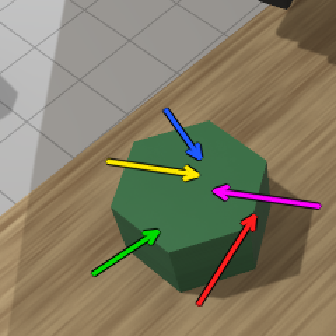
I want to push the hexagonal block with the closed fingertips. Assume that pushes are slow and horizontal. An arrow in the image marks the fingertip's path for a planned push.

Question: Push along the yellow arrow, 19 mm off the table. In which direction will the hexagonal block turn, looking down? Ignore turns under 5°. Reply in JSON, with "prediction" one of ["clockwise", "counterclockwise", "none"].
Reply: {"prediction": "clockwise"}
